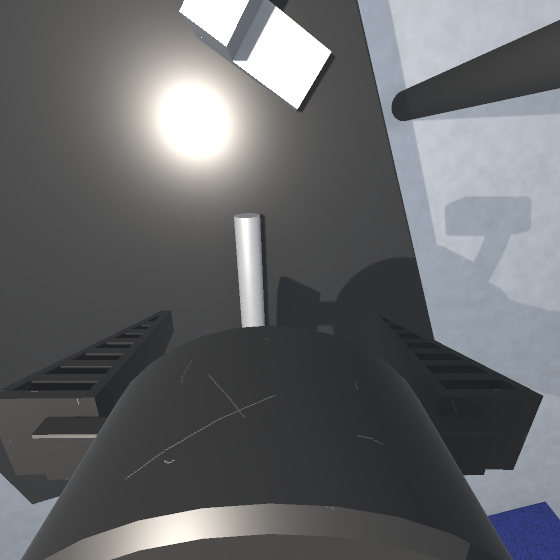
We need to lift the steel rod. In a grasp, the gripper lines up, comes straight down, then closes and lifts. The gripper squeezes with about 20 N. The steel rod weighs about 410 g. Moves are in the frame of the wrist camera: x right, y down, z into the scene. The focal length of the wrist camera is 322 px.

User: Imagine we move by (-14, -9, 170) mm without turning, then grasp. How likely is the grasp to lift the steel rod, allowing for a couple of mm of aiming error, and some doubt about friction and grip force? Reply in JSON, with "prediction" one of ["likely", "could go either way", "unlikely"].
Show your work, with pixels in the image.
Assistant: Open fingertips: (217, 288) and (305, 288)
Their height above the table: 2 mm
Way in: clear.
The fingers overlap it by 20 mm from their tips.
Width at the pads: 21 mm
Once gripped, the pads press on it head-on.
Weight: about 410 g
Center of mass: (251, 288), 4 mm horizontally from the middle of where it's gripped
The pads can hold that.
Answer: {"prediction": "likely"}

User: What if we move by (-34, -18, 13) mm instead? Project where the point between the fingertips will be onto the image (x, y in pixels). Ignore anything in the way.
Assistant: (199, 280)

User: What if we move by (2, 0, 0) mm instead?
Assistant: (275, 321)

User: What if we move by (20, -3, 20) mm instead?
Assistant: (312, 309)

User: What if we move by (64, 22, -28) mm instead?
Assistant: (454, 396)
